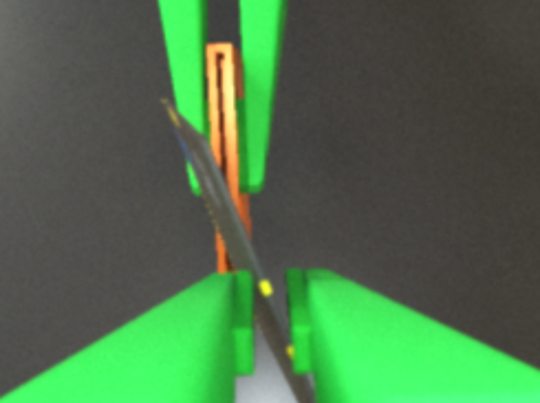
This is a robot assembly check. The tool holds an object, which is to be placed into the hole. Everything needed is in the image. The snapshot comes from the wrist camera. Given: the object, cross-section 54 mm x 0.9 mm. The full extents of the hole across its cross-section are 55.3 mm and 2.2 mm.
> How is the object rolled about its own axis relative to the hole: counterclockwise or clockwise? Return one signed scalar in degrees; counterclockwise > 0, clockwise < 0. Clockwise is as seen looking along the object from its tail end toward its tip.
20

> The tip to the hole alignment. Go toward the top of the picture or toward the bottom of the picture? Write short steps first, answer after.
Tip at x=212, y=213, hole at x=225, y=169
Gap along the axis ≈ 16.6 mm
Pushed straight in, it lands at x=216, y=204
Its miss has a component of 35.6 px toward the bottom of the picture
Scale that way ≈ 4.22 px/mm
Offset = 35.6 / 4.22 = 8.4 mm
=> up

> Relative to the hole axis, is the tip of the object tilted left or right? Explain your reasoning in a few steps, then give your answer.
Tip at x=212, y=213
50 mm back along its center line: x=247, y=272
If it were straight, that would be at x=194, y=253
The difference has a component of 52.6 px right
At about 6.31 px/mm, that's 52.6 / 6.31 = 8.3 mm
Its tail end leans asin(8.3 / 50) = 10° that way, so its tip points left
=> left

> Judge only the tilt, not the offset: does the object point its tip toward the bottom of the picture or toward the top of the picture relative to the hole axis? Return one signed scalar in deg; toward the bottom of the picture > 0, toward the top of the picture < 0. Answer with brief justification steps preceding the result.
Tip at x=212, y=213
50 mm back along its center line: x=247, y=272
If it were straight, that would be at x=194, y=253
The difference has a component of 20.0 px toward the bottom of the picture
At about 6.25 px/mm, that's 20.0 / 6.25 = 3.2 mm
Its tail end leans asin(3.2 / 50) = 4° that way, so its tip points toward the top of the picture
=> -4

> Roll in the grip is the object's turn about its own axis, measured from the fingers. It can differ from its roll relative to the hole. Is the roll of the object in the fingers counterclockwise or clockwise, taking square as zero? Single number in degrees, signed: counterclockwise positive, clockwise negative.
20

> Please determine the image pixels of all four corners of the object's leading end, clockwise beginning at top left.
x=164, y=105, x=168, y=104, x=258, y=316, x=254, y=318

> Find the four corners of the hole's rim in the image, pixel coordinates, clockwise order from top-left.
x=214, y=52, x=224, y=52, x=235, y=284, x=226, y=284

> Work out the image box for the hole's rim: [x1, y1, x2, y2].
[214, 52, 235, 284]

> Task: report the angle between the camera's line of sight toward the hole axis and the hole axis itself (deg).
5

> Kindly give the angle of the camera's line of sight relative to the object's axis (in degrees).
13

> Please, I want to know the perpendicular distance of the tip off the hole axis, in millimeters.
8.7
